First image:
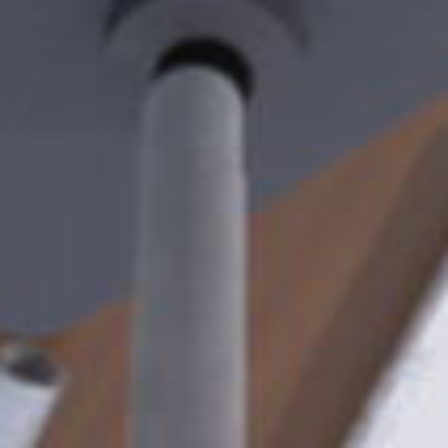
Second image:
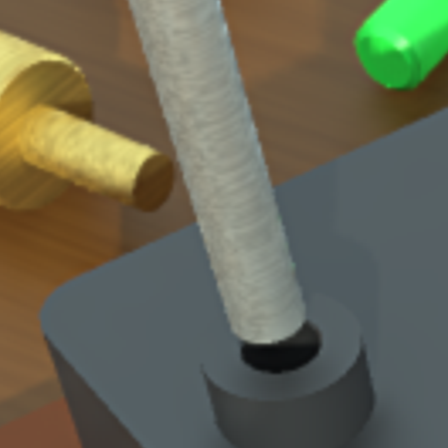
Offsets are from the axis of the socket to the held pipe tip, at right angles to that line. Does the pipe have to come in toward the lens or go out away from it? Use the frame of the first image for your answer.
in

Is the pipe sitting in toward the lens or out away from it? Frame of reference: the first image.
out

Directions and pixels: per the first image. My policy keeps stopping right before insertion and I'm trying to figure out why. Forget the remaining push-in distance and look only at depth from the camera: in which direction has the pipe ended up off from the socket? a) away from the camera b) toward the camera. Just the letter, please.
a

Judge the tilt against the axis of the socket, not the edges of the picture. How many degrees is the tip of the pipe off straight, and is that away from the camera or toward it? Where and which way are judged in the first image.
2°, toward the camera

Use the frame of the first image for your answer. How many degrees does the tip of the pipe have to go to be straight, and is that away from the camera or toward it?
2°, away from the camera
